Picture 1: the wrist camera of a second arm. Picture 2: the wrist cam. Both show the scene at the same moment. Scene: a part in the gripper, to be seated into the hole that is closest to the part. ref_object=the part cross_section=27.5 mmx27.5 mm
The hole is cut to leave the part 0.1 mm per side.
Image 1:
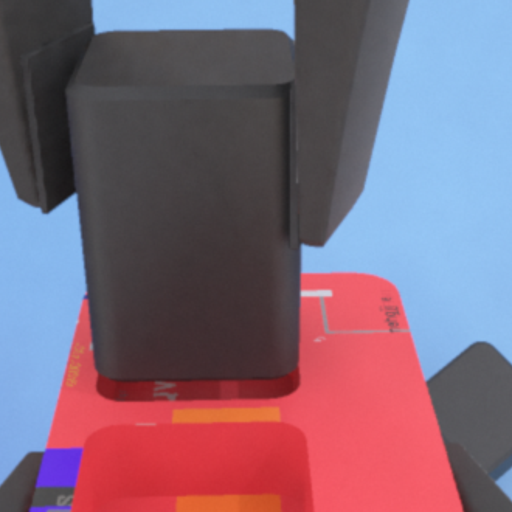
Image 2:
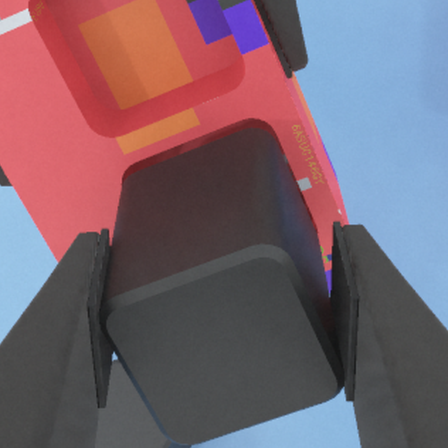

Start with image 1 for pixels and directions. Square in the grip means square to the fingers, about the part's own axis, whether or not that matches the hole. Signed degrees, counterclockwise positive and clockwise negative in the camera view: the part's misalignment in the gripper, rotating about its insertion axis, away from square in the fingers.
22°
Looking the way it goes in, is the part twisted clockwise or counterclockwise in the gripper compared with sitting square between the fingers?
It's twisted counterclockwise in the gripper.
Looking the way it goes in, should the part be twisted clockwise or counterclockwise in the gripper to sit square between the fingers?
It should be twisted clockwise in the gripper.
